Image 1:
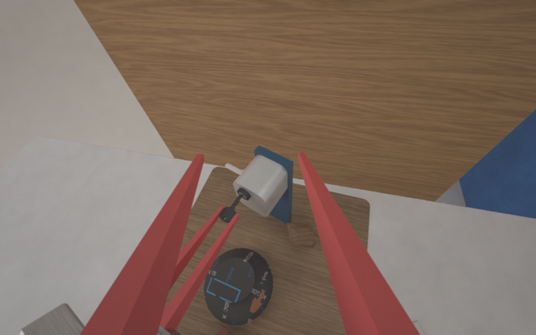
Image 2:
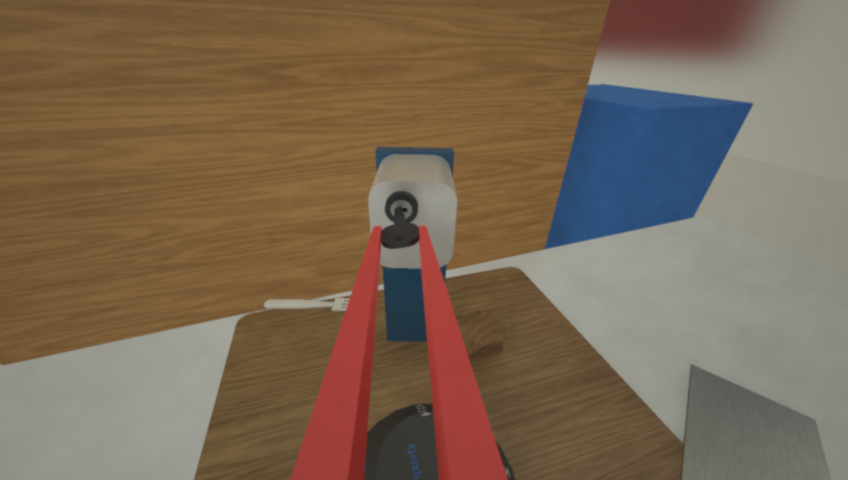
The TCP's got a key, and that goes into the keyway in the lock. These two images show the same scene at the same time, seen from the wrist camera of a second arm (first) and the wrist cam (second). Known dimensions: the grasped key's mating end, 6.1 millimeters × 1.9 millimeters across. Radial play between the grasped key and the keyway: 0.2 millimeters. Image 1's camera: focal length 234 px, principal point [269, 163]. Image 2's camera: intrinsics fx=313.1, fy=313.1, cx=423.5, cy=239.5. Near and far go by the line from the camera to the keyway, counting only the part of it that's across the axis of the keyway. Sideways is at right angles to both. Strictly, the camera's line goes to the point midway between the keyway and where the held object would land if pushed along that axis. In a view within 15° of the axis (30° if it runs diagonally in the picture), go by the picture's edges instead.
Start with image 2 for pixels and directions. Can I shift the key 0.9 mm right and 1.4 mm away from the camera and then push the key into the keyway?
No. Tilt the key's back end 3.6 degrees left, pivoting on its tip. Roll it 7.4 degrees clockwise, as seen from its back end. Then make that move, and guide it straight in.
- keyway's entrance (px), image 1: [242, 195]
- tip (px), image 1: [242, 194]
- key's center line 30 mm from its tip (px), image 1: [227, 214]
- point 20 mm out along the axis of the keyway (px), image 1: [232, 207]
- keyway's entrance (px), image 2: [401, 209]
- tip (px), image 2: [400, 207]
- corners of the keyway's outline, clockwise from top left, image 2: [395, 207], [407, 208], [407, 211], [395, 211]
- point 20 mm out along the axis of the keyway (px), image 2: [399, 227]
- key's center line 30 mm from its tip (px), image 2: [400, 234]
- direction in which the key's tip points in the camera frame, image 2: [-0.07, -0.53, 0.85]
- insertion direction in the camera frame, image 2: [0.00, -0.52, 0.85]
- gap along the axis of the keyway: 0.2 mm
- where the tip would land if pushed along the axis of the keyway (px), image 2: [400, 207]
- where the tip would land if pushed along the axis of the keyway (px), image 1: [242, 194]
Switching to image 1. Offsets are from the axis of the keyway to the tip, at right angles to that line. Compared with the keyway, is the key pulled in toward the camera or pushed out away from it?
Pulled in
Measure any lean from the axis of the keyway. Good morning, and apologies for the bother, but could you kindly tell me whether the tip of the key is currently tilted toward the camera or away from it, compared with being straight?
Away
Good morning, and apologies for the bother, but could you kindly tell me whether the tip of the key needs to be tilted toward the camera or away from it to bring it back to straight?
Toward
